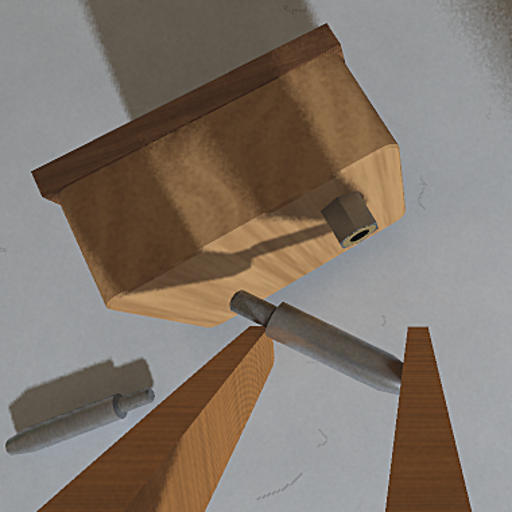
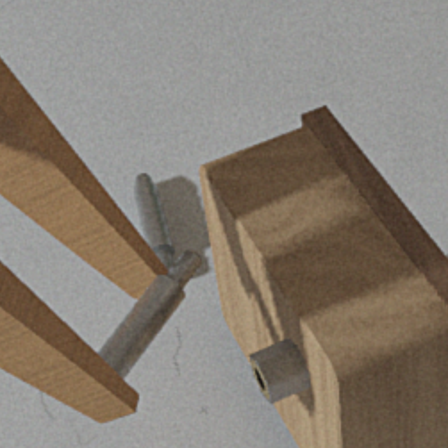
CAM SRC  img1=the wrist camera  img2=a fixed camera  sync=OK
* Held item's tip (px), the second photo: [194, 255]

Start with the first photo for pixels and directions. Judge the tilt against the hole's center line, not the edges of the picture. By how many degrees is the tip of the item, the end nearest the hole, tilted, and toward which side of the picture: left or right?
33° to the left

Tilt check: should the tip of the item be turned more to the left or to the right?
right
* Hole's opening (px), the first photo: [359, 235]
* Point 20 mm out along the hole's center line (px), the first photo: [396, 297]
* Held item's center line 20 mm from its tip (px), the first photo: [308, 335]
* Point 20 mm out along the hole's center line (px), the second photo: [183, 412]
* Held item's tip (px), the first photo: [234, 298]
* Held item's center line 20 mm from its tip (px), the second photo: [150, 314]
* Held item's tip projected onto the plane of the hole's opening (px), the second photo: [199, 253]

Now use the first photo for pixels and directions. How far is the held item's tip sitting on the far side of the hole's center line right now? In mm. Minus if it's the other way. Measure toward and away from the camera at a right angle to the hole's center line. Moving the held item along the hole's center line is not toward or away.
-8.9

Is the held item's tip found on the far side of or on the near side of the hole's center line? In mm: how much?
8.9 mm to the near side

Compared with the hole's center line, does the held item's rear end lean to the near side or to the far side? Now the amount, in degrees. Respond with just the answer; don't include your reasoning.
1° to the far side

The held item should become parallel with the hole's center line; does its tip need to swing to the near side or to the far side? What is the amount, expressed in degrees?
1° to the far side
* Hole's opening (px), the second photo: [260, 379]
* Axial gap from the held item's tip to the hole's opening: 1.2 mm
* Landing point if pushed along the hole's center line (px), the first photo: [231, 294]
